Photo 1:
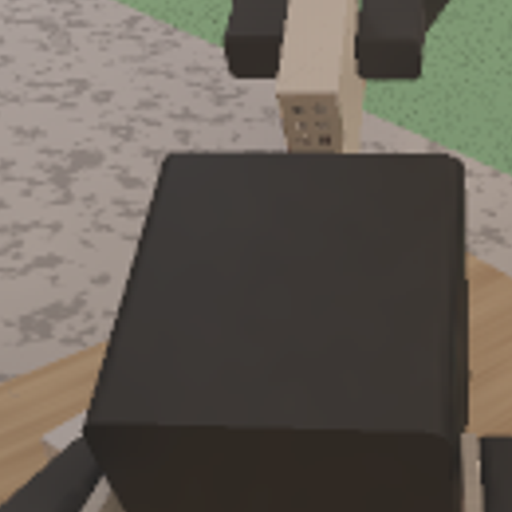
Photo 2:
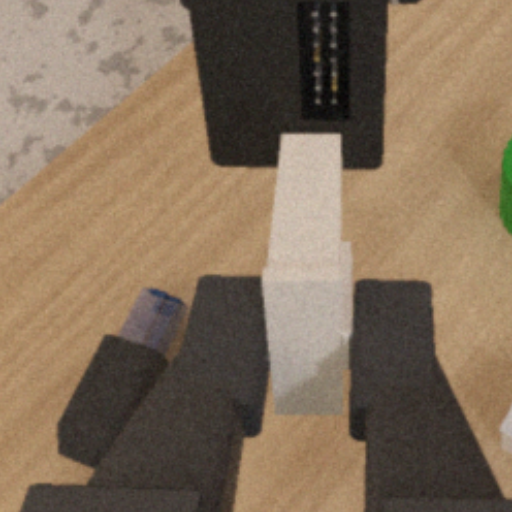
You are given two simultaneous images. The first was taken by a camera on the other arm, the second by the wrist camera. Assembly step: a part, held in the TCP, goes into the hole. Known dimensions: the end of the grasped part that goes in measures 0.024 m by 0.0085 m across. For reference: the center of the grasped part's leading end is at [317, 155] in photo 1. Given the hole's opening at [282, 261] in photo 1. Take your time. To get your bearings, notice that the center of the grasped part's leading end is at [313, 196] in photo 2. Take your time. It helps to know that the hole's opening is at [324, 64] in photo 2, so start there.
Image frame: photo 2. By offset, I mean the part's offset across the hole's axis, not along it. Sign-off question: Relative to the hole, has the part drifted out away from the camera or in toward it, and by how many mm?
Out away from the camera, 7 mm

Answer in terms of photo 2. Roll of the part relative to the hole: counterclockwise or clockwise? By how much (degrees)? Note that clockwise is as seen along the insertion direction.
0 degrees

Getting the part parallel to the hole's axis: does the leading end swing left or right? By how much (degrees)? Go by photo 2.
right, 2 degrees

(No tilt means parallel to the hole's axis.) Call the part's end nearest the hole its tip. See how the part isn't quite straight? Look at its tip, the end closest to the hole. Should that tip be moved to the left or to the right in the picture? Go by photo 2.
Right
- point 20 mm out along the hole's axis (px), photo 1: [304, 148]
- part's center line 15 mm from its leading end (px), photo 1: [325, 84]
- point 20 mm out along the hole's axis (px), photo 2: [316, 133]
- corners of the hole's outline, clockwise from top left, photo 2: [296, 1], [349, 2], [349, 121], [302, 120]
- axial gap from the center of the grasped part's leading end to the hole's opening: 26 mm
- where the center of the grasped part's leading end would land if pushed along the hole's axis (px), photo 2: [324, 99]
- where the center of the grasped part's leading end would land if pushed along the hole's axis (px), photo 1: [292, 298]
